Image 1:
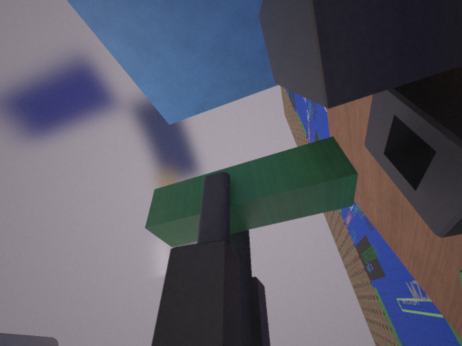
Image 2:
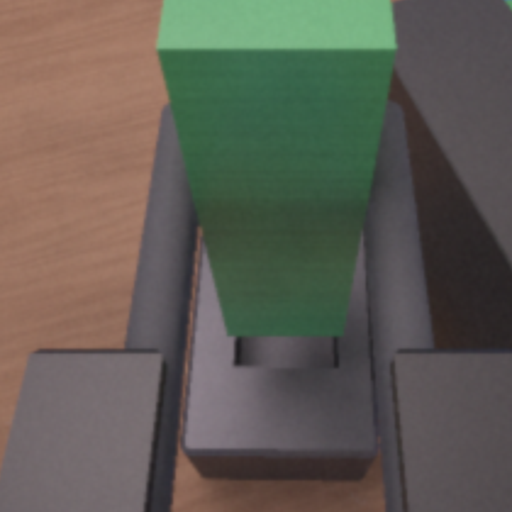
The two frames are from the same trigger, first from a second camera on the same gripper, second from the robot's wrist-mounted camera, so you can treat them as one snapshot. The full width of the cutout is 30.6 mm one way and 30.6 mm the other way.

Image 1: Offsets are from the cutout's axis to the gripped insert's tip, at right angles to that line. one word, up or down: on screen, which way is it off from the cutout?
down
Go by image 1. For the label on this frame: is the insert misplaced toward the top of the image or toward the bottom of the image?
Bottom
